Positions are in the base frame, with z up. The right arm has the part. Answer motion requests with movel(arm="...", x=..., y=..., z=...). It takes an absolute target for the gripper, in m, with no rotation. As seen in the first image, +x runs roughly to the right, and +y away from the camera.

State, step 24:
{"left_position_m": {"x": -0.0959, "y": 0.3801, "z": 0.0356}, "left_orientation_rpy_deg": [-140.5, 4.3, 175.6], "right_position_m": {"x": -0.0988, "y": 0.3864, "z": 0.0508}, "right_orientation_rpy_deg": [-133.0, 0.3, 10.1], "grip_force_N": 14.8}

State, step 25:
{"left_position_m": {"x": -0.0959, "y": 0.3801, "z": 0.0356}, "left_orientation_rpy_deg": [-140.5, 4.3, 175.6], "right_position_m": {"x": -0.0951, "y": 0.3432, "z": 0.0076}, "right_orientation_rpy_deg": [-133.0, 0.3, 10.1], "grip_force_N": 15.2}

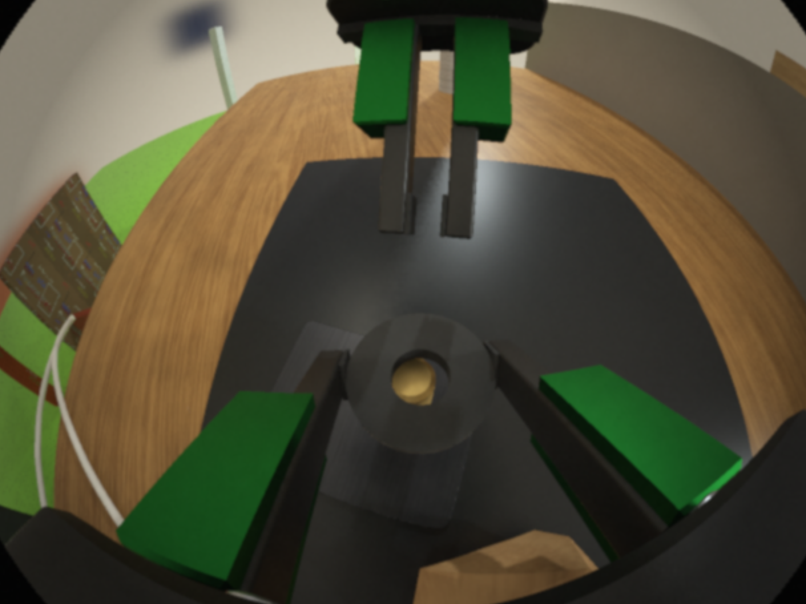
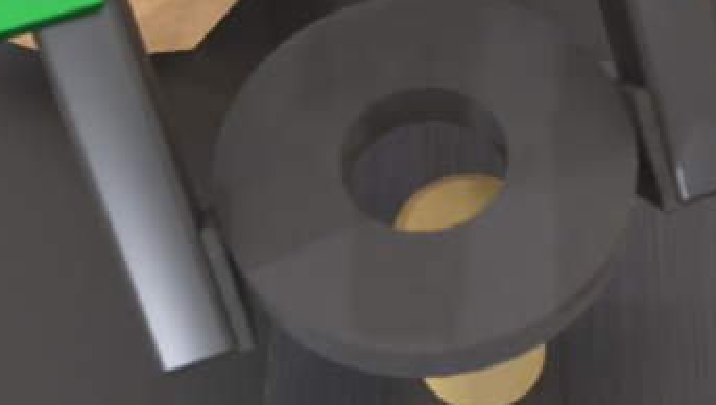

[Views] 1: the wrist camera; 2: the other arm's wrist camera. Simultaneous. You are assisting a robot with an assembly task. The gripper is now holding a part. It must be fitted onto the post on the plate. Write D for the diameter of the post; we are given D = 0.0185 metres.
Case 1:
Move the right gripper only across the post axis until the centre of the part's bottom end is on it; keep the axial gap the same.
movel(arm="right", x=-0.0988, y=0.3472, z=0.0076)
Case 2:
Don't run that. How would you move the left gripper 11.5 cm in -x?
movel(arm="left", x=-0.2109, y=0.3801, z=0.0356)
